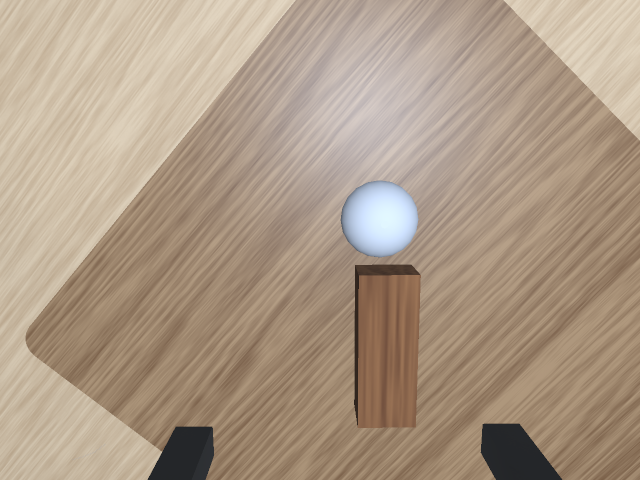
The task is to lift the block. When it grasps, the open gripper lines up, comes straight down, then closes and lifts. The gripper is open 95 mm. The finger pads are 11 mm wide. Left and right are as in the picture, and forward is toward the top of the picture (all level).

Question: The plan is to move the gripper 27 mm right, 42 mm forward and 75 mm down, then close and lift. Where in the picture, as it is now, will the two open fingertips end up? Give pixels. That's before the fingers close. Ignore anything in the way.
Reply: (298, 272) and (485, 271)

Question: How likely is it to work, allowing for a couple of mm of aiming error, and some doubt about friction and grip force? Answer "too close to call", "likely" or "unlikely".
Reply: likely

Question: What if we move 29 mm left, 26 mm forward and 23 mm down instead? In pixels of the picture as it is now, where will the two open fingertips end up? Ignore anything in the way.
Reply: (152, 342) and (391, 340)

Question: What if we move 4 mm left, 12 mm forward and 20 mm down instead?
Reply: (213, 379) and (452, 377)

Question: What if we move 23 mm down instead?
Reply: (227, 403) and (459, 400)

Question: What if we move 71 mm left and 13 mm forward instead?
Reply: (10, 405) and (281, 402)

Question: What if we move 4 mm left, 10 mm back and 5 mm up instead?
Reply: (202, 473) and (472, 470)

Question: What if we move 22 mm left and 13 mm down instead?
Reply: (166, 417) and (412, 415)

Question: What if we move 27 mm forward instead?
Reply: (211, 368) and (485, 366)
